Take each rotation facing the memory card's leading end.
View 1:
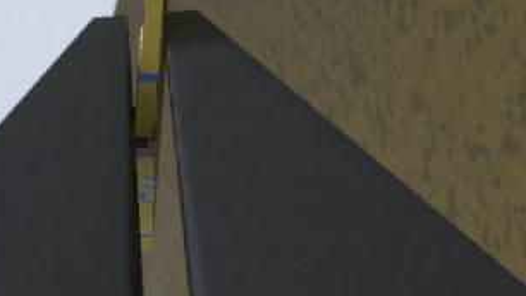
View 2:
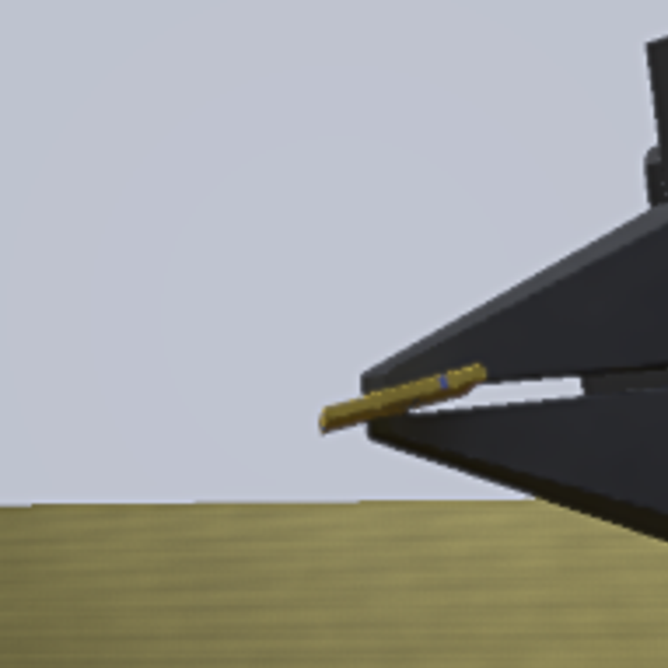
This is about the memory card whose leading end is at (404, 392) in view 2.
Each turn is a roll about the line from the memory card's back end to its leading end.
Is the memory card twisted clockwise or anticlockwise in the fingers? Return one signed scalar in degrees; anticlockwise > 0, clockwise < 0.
8

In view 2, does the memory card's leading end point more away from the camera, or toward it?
Toward
